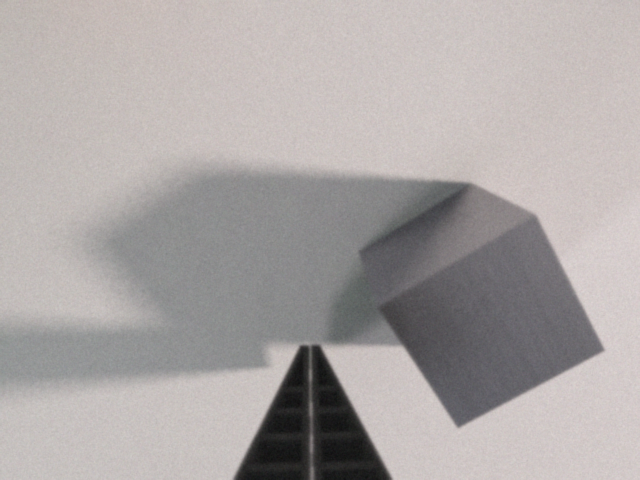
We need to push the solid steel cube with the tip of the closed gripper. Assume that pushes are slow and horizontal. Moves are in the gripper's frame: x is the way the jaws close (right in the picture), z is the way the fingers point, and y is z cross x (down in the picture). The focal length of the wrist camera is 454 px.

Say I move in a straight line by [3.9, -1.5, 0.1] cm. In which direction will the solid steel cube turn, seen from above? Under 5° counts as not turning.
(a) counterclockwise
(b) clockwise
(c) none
a

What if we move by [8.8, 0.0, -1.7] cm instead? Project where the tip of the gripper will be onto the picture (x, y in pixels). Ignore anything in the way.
[638, 395]

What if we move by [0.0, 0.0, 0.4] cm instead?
[309, 356]
